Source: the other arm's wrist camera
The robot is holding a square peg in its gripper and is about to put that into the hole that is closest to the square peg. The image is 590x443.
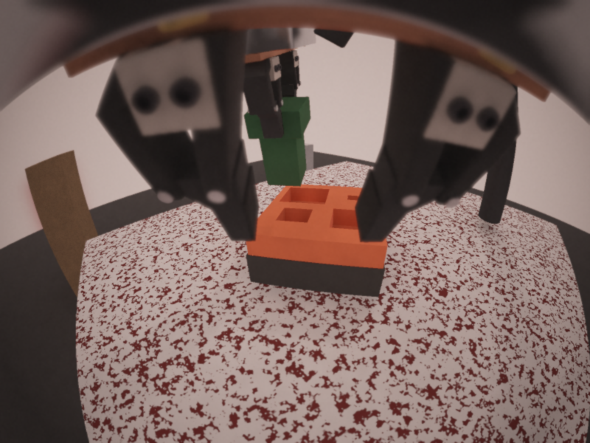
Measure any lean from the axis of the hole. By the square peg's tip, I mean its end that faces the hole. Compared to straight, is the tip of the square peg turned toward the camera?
No

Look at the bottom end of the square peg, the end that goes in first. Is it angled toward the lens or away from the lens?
away

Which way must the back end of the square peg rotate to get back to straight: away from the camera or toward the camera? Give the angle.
Away from the camera, 18°

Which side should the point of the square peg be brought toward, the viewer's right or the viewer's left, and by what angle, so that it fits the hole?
The viewer's left, 4°

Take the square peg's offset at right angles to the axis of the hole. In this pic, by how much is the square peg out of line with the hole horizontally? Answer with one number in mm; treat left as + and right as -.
+6.3 mm

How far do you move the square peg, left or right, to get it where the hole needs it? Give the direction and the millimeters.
6.3 mm right
